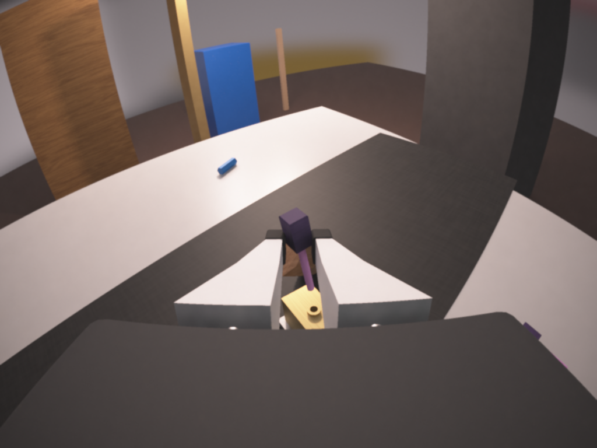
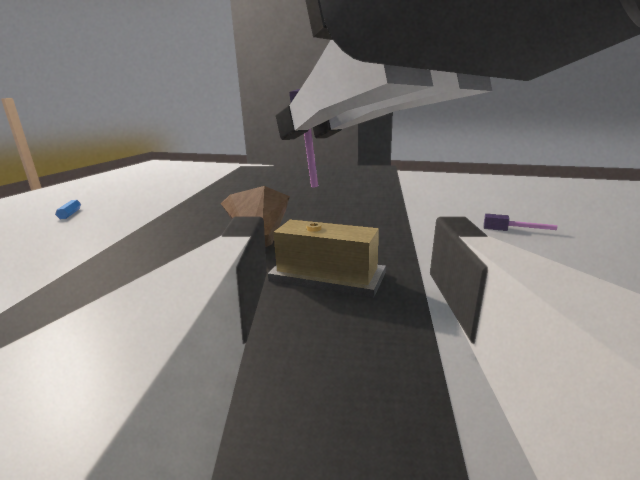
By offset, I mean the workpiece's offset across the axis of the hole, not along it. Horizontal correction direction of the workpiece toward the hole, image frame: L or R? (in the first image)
R
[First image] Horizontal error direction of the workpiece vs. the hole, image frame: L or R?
L
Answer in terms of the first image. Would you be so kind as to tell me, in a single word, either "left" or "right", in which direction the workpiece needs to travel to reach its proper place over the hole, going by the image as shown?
right
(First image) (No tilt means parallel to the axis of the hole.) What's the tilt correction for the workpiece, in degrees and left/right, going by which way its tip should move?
6° left
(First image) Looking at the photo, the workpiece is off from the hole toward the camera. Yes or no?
Yes
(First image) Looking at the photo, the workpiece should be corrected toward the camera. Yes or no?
No
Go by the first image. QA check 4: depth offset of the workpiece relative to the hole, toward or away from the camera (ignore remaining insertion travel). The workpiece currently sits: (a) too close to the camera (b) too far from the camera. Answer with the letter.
a
